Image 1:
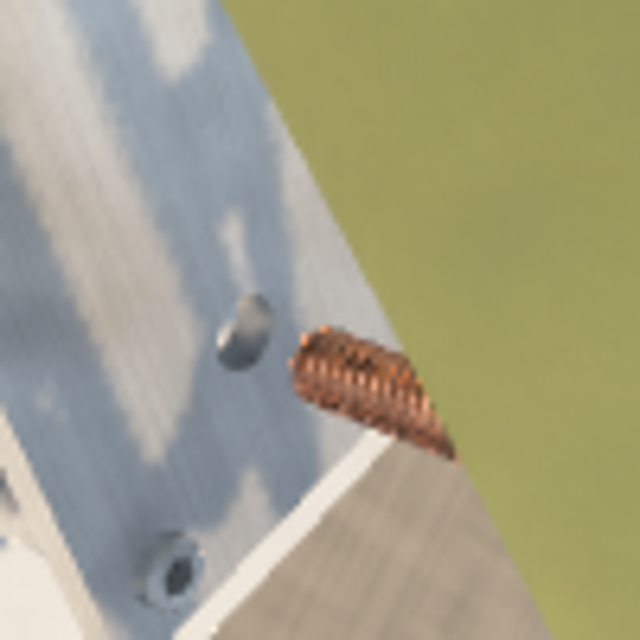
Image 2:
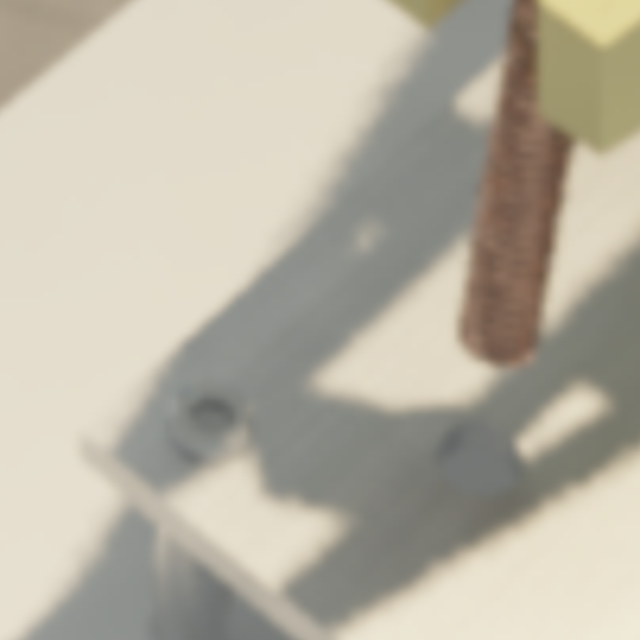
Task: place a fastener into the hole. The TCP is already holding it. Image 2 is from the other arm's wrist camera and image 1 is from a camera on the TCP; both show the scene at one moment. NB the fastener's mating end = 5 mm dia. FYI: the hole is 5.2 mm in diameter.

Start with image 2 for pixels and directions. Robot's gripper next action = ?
Tilt the fastener's tail end 8° towards the camera, pivoting on its tip. Shift the fastener 2.9 mm towards the camera. Then guide it straight in.
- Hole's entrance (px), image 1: [244, 333]
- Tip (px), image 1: [318, 364]
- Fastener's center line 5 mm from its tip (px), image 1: [374, 386]
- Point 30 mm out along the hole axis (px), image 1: [625, 487]
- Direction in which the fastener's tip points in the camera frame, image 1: [-0.76, -0.33, 0.56]
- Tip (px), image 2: [496, 339]
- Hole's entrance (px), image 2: [479, 458]
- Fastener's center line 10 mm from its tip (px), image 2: [517, 223]
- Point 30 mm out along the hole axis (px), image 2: [532, 164]
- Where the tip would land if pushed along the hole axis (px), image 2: [482, 417]
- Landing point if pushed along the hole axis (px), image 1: [217, 323]
